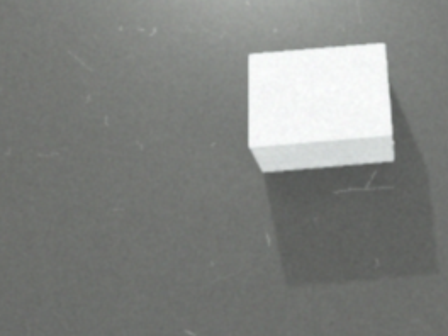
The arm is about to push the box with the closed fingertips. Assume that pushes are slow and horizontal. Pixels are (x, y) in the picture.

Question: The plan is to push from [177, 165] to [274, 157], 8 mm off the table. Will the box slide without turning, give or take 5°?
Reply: No
